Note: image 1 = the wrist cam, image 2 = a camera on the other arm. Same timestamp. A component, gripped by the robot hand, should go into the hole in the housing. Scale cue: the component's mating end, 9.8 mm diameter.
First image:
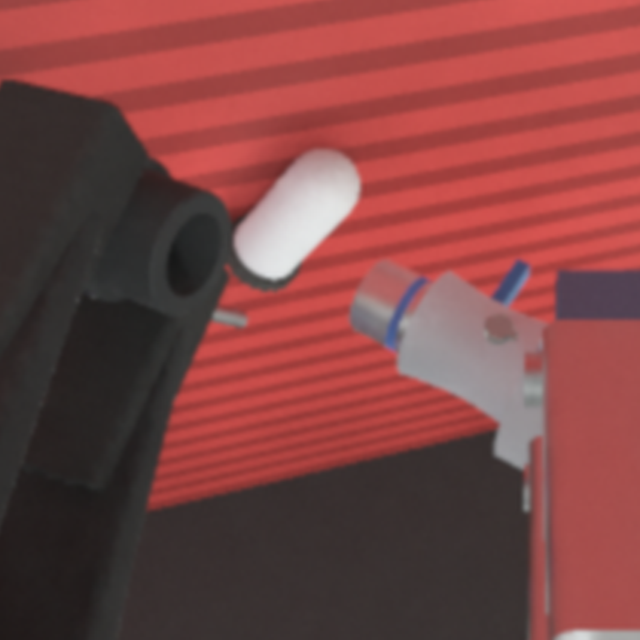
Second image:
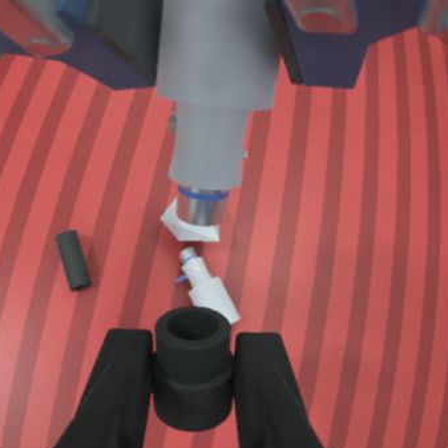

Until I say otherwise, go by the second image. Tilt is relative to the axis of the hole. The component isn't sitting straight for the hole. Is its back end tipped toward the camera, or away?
Toward
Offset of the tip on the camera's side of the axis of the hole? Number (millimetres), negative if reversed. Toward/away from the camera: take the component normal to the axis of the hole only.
-4
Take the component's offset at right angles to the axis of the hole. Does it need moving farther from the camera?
No.
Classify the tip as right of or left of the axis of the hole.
Right
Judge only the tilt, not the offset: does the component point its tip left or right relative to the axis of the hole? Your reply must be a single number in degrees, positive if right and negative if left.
-6
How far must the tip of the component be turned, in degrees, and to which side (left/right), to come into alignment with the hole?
6 degrees, right
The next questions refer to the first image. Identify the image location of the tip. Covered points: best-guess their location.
[369, 293]
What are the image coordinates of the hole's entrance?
[194, 255]
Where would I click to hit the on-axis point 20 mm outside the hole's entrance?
[329, 308]
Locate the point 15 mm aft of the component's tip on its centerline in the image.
[474, 347]
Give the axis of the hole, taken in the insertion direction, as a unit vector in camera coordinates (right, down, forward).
[-0.90, -0.36, 0.24]
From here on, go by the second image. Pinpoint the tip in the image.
[200, 216]
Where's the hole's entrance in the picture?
[192, 325]
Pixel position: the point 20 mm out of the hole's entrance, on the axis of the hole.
[192, 238]
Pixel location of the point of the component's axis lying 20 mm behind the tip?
[212, 117]
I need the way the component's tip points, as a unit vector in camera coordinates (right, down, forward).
[-0.09, 0.78, 0.62]
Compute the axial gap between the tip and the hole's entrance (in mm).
23
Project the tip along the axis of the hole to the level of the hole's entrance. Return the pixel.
[200, 314]
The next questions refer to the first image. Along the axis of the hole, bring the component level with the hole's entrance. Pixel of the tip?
[215, 234]
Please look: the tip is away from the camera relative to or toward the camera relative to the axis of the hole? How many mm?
3 mm away
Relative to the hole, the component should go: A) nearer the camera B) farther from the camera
A
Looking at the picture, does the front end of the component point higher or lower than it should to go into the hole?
higher
